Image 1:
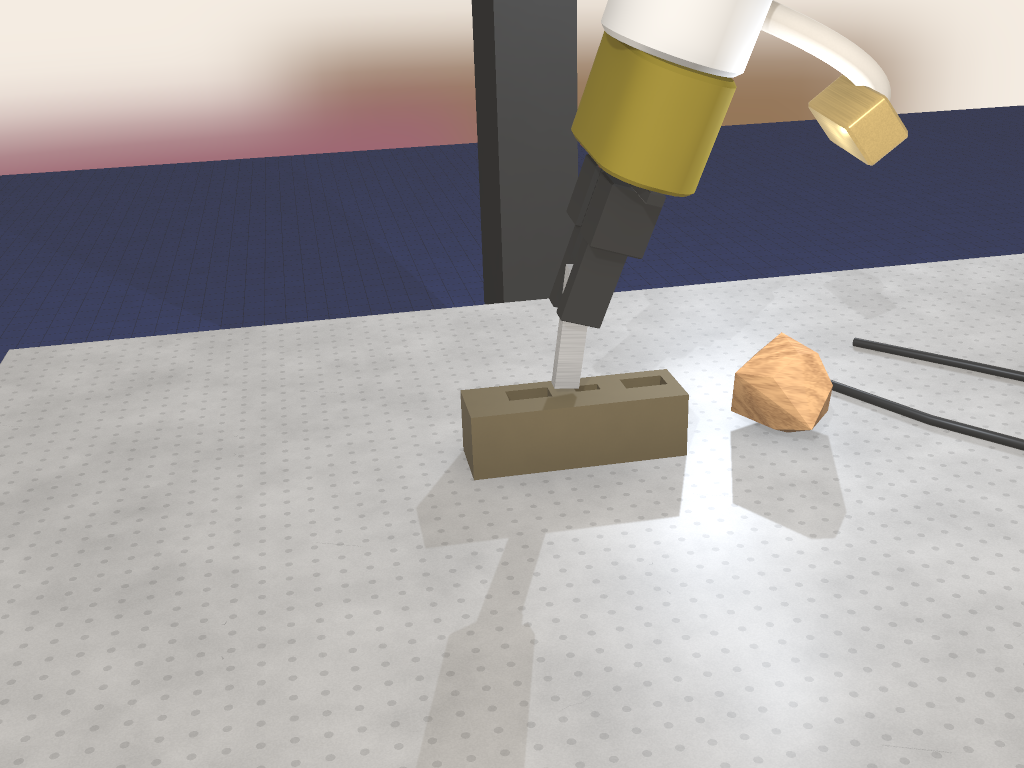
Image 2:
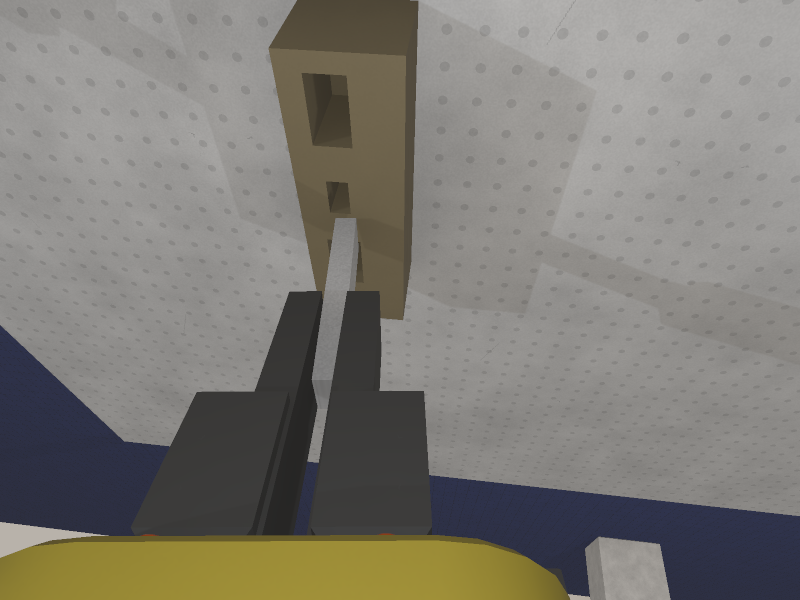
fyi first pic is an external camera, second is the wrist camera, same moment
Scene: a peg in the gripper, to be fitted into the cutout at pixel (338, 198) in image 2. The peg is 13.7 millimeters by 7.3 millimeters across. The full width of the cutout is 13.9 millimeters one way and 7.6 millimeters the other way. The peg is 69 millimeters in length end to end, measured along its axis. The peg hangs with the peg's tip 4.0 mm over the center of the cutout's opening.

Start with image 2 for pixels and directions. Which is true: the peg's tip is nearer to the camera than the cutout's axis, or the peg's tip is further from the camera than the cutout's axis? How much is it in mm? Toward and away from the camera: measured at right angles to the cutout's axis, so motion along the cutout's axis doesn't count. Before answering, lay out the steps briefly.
Image 2: tip at (347, 233), cutout at (338, 198)
Image 1: tip at (565, 385), cutout at (586, 387)
Let g be the gap along the axis, d the offset away from image 2's camera, and s the offset to the right in image 2
s ≈ 6.2 mm
In image 2 it looks 11.0 mm out along the axis: 0.67 g + 0.74 d - 0.02 s = 11.0
In image 1 it looks 1.4 mm out along the axis: 0.92 g + 0.01 d - 0.39 s = 1.4
Solving: g = 4.0 mm, d = 11.4 mm
Answer: 11.4 mm further

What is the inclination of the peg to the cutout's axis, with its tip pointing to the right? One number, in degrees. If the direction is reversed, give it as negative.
-5

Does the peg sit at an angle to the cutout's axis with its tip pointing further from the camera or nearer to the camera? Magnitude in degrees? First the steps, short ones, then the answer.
If it were straight, the peg would be seen about 45° from end-on
It's seen about 38° from end-on
Its tail end leans 45 - 38 = 7° nearer to the camera, so its tip points further from the camera
Answer: 7° further

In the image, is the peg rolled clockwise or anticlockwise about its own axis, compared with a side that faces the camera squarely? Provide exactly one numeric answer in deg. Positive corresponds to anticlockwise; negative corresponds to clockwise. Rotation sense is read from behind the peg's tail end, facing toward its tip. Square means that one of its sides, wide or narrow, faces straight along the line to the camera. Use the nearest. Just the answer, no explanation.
+10
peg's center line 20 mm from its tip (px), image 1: (569, 352)
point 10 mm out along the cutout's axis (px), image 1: (586, 370)
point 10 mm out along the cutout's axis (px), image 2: (333, 217)
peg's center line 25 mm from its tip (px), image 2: (341, 280)
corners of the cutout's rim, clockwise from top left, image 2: (325, 181), (347, 182), (350, 214), (330, 212)
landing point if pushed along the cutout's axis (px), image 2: (349, 225)
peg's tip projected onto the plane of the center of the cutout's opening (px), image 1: (565, 392)

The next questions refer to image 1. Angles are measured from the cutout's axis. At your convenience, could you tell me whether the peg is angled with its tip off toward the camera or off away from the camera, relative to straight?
Away

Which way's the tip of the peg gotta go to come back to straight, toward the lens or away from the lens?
Toward
